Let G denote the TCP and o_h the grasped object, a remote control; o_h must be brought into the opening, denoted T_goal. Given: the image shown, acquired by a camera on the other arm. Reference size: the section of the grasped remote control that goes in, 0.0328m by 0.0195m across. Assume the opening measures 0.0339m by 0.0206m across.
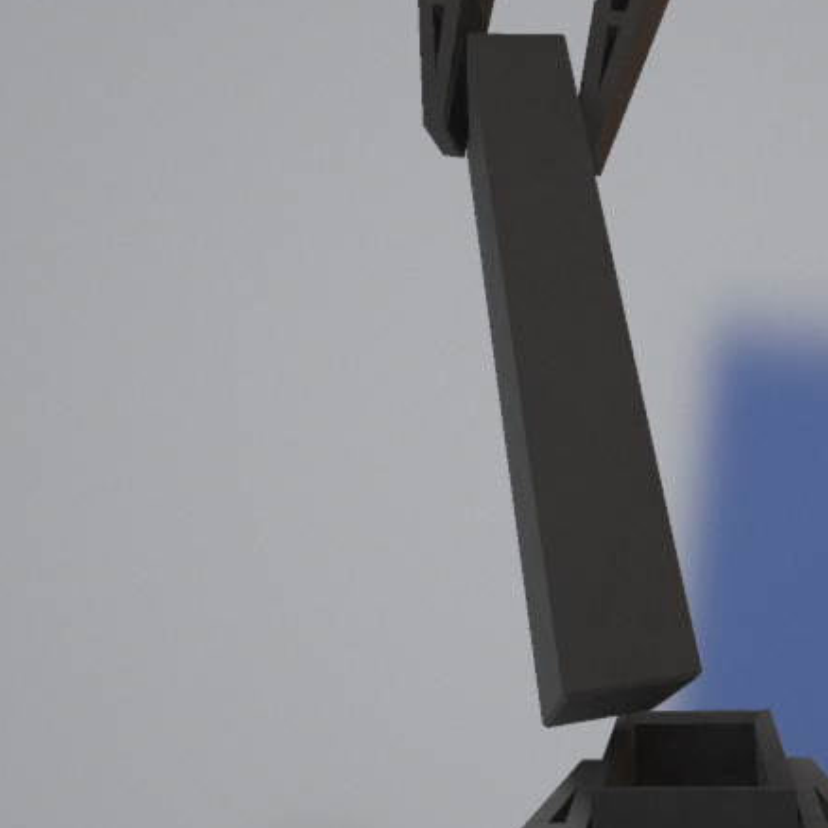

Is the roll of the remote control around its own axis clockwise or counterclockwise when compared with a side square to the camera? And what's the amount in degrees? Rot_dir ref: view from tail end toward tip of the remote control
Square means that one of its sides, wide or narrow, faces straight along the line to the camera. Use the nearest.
10° counterclockwise
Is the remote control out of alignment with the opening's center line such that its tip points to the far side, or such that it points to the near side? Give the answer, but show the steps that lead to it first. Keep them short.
If it were straight, the remote control would be seen about 76° from end-on
It's seen about 96° from end-on
Its tail end leans 96 - 76 = 20° to the far side, so its tip points to the near side
So: Near side
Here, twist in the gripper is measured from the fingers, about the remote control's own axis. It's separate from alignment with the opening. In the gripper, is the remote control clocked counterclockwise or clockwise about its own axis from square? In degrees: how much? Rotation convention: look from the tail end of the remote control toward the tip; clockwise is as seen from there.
9° counterclockwise
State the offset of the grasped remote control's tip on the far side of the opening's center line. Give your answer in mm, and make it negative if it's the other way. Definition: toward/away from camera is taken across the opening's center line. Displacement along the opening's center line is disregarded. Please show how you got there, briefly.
Tip at (615, 705), opening at (693, 744)
Gap along the axis ≈ 6.4 mm
Pushed straight in, it lands at (617, 749)
Its miss has a component of 2.7 px to the near side
Scale that way ≈ 1.99 px/mm
Offset = 2.7 / 1.99 = 1.4 mm
So: -1.4
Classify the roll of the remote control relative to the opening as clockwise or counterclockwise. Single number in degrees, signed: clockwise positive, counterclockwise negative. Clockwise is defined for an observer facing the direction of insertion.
-17
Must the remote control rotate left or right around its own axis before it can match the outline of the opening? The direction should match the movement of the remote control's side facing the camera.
Left
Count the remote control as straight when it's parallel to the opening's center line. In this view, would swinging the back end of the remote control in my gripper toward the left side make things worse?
Yes
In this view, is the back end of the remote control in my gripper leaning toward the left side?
Yes
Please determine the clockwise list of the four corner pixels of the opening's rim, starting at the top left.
(634, 715), (754, 713), (771, 782), (614, 783)
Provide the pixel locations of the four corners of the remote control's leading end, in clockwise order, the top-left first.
(568, 699), (697, 677), (652, 710), (547, 728)
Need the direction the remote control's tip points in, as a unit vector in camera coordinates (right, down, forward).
[0.18, 0.89, -0.42]
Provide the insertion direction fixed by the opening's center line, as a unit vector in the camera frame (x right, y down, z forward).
[0.04, 0.99, -0.10]
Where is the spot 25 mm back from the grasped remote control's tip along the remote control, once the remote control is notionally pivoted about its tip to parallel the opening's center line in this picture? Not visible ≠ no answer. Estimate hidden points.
(609, 539)
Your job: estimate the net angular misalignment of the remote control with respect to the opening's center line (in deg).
21
